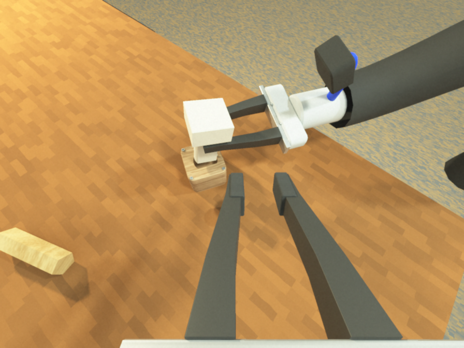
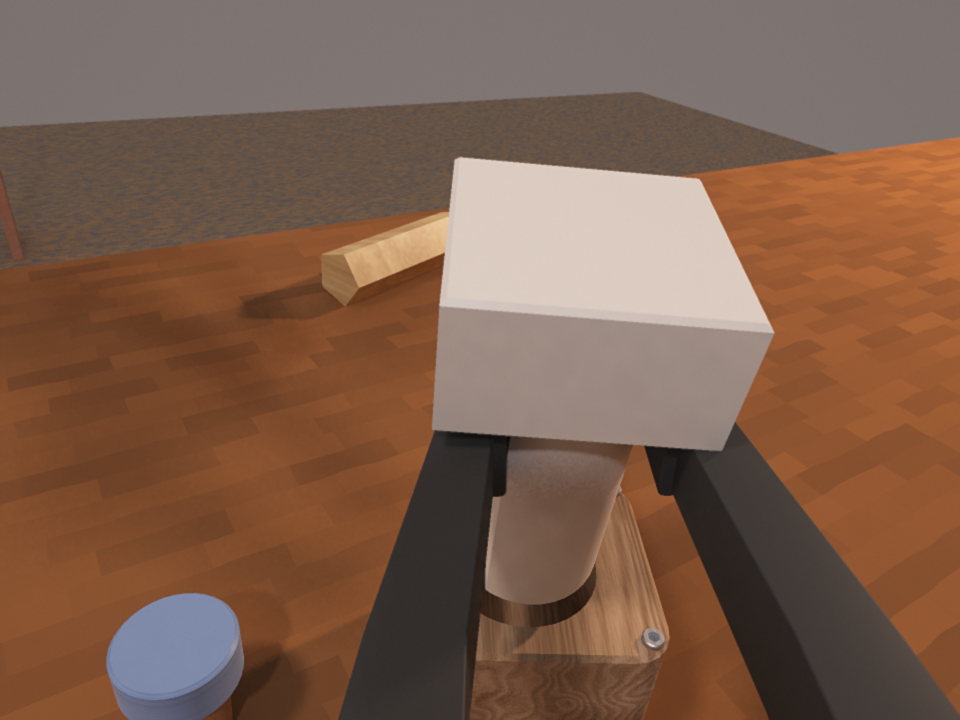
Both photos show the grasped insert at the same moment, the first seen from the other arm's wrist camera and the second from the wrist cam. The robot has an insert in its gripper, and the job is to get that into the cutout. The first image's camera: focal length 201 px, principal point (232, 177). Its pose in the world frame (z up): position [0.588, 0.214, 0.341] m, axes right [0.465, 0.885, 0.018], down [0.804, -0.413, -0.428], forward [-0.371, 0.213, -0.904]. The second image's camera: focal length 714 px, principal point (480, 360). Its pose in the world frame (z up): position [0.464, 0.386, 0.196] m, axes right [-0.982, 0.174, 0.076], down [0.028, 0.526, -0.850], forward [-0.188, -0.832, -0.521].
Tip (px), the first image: (205, 156)
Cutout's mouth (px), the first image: (205, 159)
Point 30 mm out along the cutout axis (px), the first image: (203, 149)
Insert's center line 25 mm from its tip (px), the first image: (206, 147)
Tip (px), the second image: (525, 541)
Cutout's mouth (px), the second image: (521, 564)
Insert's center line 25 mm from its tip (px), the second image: (539, 478)
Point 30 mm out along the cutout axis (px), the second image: (534, 479)
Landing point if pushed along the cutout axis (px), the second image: (521, 567)
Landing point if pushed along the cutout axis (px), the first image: (206, 159)

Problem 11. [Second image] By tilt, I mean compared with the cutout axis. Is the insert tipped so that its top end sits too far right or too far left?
right

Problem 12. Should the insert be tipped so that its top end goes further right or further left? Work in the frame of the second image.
left

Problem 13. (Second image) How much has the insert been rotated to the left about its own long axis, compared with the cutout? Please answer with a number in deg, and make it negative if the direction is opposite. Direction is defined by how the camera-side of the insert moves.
2

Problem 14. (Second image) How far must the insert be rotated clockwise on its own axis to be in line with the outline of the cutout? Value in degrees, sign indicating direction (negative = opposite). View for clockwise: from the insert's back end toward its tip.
-2

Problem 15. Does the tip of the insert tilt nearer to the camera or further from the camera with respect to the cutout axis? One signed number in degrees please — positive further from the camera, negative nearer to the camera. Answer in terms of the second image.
8

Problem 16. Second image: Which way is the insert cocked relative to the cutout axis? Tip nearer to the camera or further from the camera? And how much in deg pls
8° further

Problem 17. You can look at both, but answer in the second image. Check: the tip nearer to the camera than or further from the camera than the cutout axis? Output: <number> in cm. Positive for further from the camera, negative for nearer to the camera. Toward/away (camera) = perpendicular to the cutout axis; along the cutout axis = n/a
-0.1

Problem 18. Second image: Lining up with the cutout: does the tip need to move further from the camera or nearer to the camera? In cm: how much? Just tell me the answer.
0.1 cm further
